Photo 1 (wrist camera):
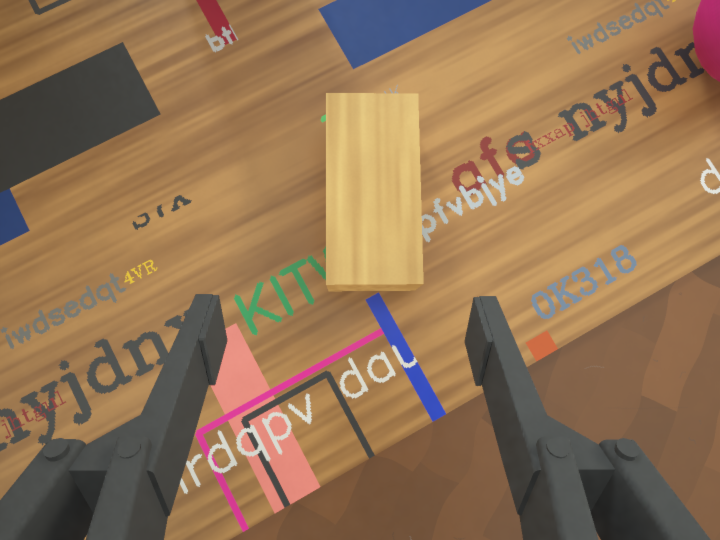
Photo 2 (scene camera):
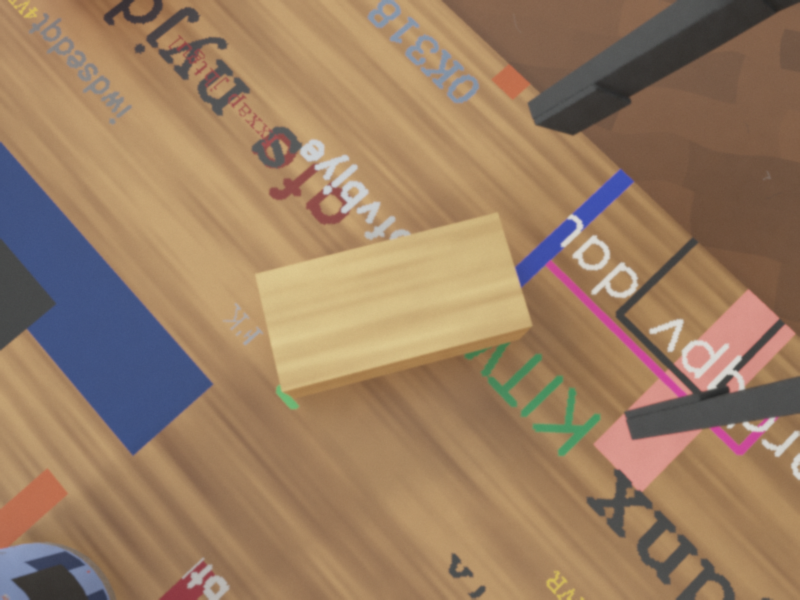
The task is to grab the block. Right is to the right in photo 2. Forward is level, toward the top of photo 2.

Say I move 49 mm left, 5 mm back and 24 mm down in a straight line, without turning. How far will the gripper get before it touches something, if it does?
All the way
